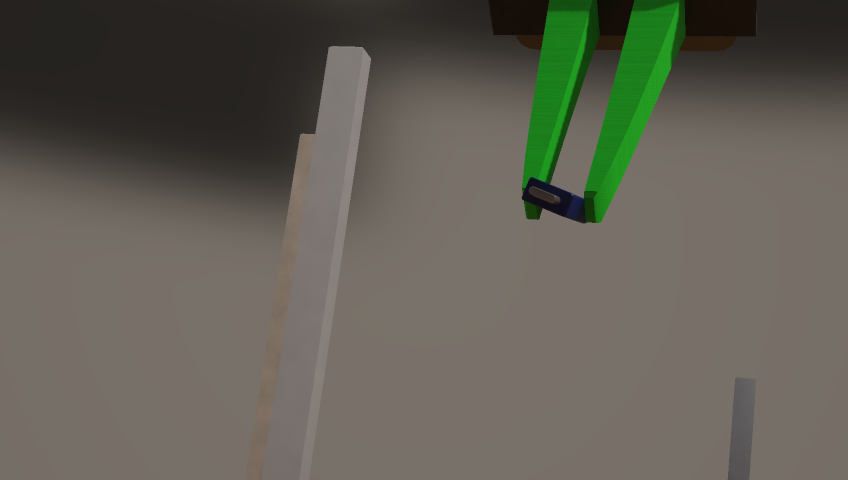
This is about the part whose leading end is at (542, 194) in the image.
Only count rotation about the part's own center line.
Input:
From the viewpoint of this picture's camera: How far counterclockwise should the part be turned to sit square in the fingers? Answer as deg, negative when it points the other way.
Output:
19

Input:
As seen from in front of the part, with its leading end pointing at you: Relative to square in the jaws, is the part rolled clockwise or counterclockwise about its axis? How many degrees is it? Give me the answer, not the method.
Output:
Clockwise, 19 degrees
